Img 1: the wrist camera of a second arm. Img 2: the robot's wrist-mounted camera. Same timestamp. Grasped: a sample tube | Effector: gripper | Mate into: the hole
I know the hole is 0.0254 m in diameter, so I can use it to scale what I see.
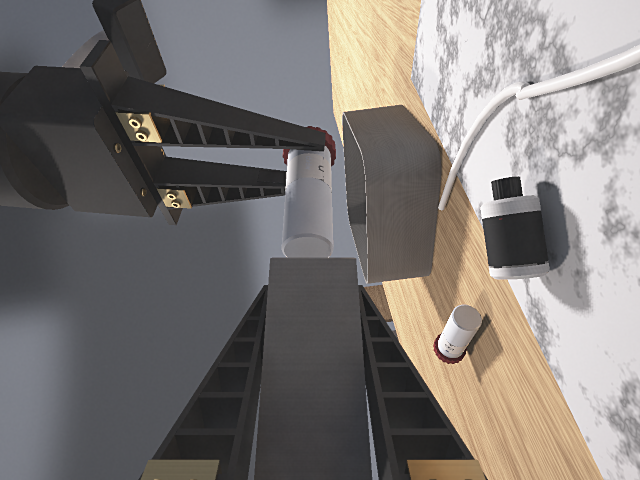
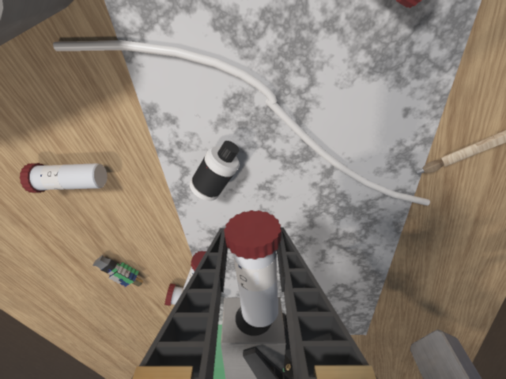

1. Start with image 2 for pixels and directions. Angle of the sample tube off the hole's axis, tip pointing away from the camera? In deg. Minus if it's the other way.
0
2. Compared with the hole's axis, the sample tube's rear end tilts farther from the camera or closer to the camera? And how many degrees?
0°
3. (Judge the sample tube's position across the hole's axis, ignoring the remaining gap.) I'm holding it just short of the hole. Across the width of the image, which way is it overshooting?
To the right.
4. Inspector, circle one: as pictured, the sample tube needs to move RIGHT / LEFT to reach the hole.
Left
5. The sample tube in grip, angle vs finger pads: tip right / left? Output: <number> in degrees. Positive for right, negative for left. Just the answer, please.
+4
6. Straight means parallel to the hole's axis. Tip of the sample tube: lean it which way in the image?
Left
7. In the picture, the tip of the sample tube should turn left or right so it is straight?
left
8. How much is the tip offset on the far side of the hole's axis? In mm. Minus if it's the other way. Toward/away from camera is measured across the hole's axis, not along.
-2.9
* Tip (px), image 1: x=307, y=251
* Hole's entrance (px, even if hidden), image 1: x=314, y=279
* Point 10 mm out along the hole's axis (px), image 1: x=314, y=260
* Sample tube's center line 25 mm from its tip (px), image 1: x=308, y=209
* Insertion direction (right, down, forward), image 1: [0.00, 0.83, -0.55]
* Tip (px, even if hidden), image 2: x=260, y=310
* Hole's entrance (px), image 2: x=253, y=317
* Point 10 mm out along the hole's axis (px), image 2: x=253, y=308
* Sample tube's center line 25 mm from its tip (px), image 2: x=257, y=285
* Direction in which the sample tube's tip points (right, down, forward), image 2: [0.08, 0.83, 0.55]
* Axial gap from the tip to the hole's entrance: 12.1 mm
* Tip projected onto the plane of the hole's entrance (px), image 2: x=260, y=321
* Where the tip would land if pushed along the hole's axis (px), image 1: x=307, y=274
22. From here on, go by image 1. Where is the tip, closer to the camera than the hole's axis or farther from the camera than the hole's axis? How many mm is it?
4.2 mm closer
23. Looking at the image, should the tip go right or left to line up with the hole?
Right
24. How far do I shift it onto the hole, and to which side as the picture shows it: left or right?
3.0 mm to the right
